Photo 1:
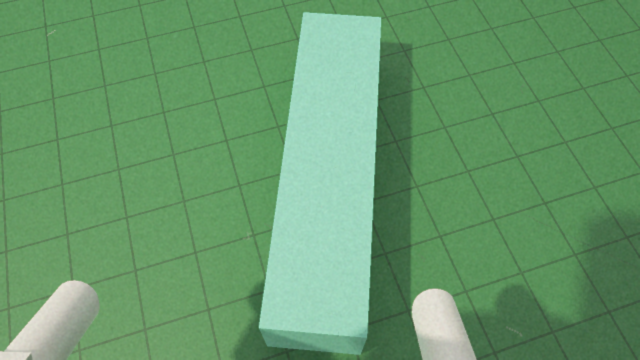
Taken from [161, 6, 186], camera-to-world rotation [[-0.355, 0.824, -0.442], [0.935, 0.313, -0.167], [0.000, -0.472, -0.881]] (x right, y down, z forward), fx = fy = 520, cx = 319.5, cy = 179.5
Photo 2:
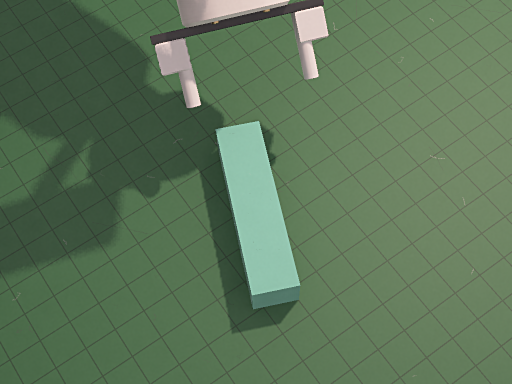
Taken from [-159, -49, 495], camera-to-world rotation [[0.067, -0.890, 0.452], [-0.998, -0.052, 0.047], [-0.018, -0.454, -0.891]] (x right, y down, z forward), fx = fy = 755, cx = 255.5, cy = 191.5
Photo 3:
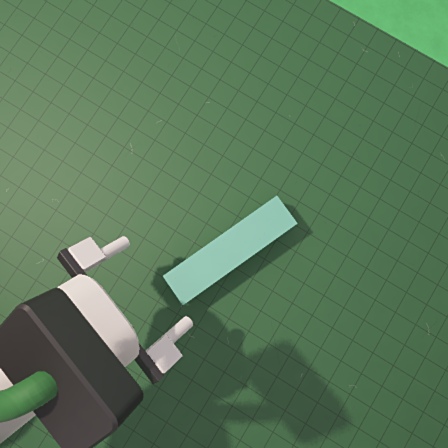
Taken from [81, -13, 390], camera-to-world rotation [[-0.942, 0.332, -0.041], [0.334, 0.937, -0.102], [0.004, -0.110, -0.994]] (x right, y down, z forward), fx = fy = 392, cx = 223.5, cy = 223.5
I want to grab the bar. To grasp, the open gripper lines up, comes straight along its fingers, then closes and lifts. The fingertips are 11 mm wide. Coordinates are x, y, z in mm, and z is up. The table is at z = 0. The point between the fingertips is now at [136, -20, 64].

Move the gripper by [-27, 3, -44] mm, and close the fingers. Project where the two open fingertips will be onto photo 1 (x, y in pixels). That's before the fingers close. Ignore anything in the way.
[200, 265] and [422, 270]

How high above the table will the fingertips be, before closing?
20 mm

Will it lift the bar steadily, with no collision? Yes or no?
Yes

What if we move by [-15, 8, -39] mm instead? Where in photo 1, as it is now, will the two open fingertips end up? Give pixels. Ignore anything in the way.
[192, 299] and [429, 304]

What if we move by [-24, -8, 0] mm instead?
[122, 206] and [408, 212]
